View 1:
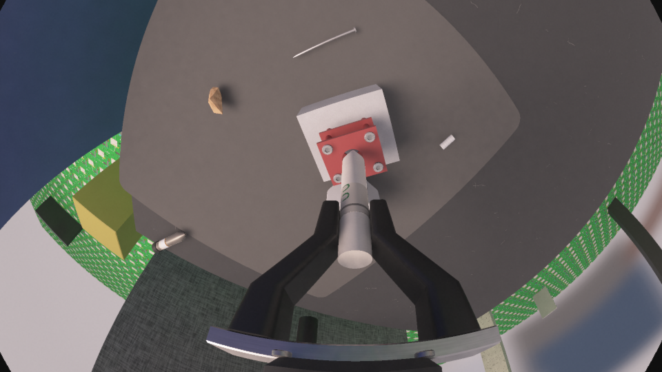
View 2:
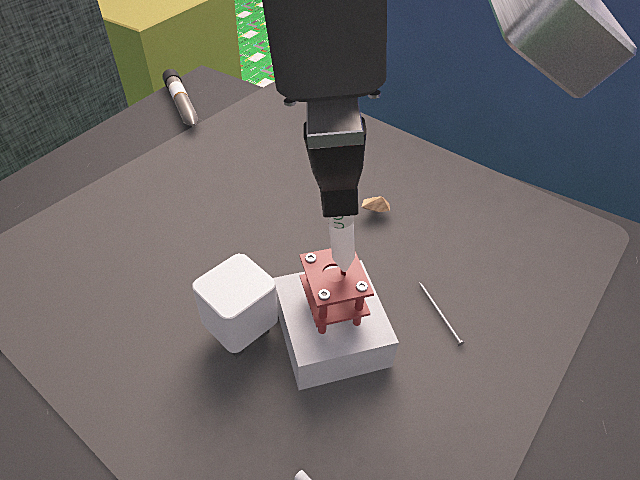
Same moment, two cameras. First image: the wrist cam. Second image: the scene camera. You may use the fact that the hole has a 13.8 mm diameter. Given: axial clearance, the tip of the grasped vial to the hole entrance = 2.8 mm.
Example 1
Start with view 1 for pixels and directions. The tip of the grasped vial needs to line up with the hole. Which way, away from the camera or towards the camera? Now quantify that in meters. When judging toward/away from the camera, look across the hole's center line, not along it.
away, 0.0058 m

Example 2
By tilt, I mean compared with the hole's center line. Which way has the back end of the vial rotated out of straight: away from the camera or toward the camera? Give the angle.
Away from the camera, 6°

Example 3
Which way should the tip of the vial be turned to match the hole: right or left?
Left

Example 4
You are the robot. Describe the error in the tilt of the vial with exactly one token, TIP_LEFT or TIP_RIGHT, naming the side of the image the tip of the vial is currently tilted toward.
TIP_RIGHT

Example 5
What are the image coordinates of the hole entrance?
(352, 158)

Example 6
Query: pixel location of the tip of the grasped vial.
(353, 152)

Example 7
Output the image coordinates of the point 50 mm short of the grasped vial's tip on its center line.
(354, 208)

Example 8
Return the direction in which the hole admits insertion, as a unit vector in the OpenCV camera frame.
[0.04, -0.52, 0.85]

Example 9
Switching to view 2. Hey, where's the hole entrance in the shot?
(334, 272)

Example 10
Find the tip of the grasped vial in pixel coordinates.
(344, 269)

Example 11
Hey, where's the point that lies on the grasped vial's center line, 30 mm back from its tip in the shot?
(341, 232)

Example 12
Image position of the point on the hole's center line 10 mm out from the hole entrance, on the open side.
(335, 261)

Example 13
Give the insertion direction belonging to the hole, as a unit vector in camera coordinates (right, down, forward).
[-0.03, 0.69, 0.73]

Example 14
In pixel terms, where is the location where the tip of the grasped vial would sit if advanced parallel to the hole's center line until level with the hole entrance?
(344, 272)

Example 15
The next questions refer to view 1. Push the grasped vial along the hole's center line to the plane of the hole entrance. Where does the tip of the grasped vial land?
(352, 150)
